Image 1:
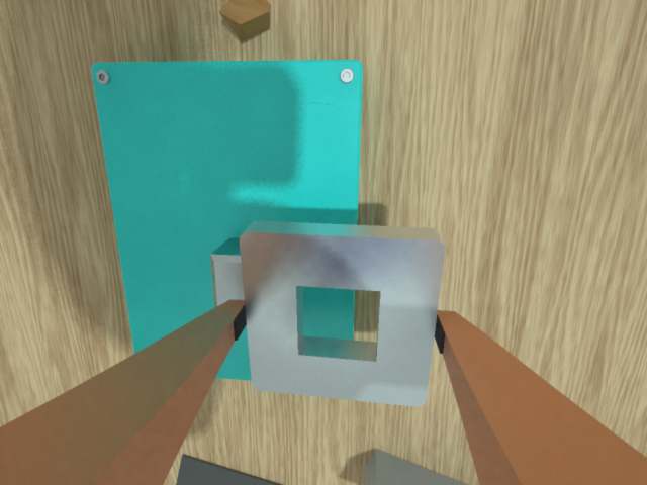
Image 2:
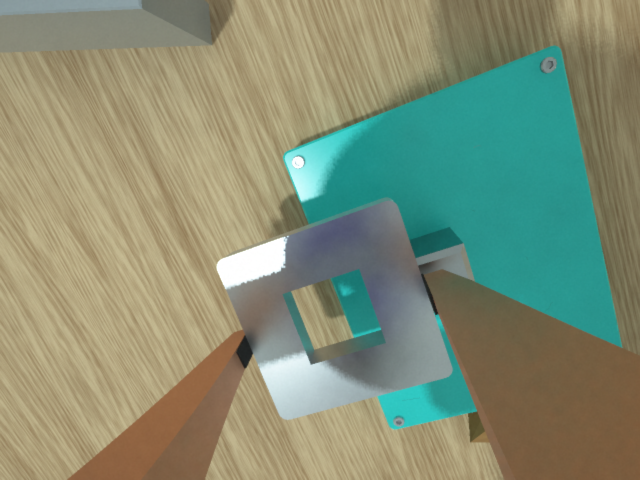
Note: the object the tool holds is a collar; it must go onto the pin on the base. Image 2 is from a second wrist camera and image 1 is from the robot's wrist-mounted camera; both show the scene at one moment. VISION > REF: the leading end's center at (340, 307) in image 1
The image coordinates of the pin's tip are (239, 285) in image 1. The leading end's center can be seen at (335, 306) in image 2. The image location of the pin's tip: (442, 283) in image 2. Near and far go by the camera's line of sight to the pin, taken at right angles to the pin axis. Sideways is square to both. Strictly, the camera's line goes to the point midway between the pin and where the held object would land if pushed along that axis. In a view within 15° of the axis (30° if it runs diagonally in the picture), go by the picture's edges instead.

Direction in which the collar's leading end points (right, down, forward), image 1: [0.14, -0.37, 0.92]
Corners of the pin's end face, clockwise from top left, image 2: (409, 268), (460, 252), (474, 298), (424, 312)

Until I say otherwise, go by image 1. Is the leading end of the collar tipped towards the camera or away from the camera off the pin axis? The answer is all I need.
Towards
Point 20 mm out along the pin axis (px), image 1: (219, 310)
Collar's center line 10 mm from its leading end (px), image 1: (337, 323)
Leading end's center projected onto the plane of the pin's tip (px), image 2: (336, 301)

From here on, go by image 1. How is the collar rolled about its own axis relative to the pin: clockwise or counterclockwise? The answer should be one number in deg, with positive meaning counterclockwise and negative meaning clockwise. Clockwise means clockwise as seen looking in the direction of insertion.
0
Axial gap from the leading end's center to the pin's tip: 3.6 mm

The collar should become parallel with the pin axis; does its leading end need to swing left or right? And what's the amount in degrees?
0°

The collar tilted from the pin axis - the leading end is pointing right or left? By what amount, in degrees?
0°
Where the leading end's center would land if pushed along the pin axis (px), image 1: (341, 302)
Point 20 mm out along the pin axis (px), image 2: (455, 310)
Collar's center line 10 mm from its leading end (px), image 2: (334, 317)

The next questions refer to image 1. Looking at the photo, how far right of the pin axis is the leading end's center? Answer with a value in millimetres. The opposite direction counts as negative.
+35.7
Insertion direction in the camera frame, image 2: [0.11, -0.29, 0.95]

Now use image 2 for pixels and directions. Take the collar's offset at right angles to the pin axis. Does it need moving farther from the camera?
No.

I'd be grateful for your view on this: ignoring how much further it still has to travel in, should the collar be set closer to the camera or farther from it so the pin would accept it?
closer
